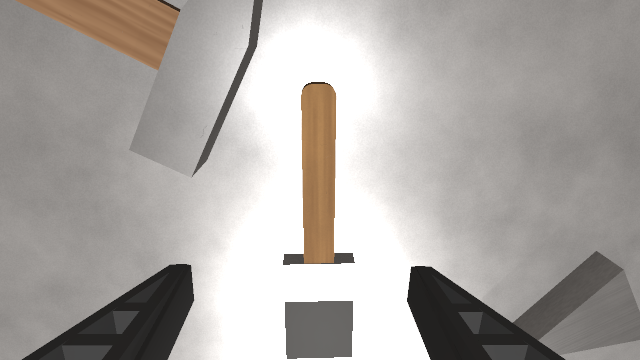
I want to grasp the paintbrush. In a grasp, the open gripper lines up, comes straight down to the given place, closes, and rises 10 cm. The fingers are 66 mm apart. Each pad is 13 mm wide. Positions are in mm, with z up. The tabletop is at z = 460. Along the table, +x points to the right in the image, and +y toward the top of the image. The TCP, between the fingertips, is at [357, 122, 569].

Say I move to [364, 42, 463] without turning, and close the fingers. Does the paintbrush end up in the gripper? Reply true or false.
true

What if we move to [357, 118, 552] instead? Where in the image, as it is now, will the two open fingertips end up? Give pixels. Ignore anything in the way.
[207, 262] and [395, 263]
